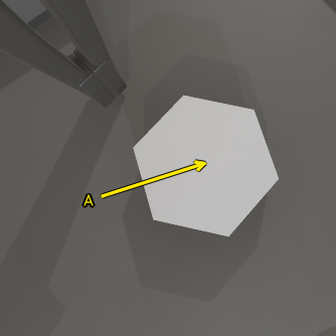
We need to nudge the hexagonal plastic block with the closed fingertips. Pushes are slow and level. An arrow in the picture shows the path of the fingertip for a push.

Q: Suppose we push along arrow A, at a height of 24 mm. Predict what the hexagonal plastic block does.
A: It slides along with almost no turn.
